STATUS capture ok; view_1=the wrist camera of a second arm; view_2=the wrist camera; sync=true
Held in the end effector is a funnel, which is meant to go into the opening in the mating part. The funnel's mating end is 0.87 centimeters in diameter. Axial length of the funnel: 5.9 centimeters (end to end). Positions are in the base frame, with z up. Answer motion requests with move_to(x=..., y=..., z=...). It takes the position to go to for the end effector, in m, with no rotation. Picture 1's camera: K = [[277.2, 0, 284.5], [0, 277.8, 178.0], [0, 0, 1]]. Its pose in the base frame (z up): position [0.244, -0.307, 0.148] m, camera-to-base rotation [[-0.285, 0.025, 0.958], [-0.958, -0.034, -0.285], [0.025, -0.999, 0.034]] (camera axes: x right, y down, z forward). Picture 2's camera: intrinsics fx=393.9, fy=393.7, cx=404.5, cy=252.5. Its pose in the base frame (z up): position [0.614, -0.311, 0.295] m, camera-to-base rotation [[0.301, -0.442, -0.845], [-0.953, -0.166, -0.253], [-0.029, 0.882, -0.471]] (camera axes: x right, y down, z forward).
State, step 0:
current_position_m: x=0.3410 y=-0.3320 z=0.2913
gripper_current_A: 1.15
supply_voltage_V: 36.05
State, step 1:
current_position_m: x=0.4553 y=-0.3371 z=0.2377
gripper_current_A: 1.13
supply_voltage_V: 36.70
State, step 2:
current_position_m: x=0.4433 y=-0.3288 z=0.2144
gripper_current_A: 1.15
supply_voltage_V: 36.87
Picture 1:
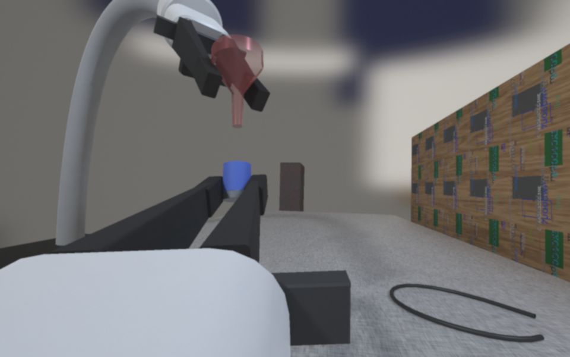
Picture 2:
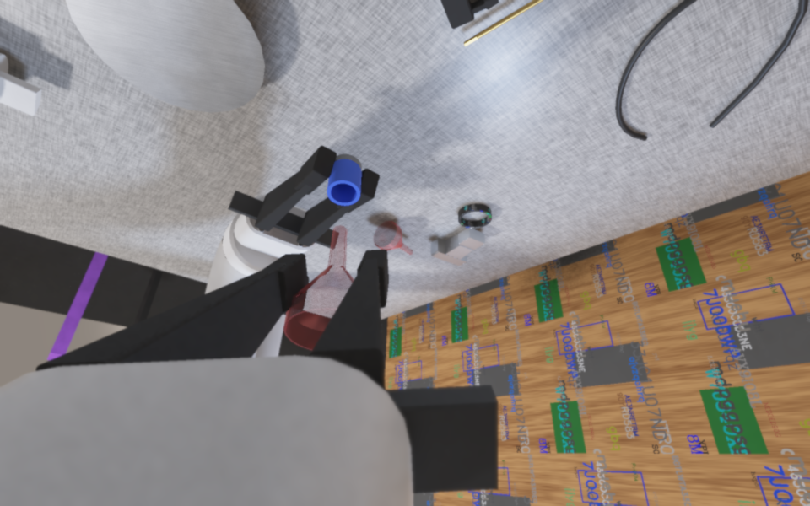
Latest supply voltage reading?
36.87 V
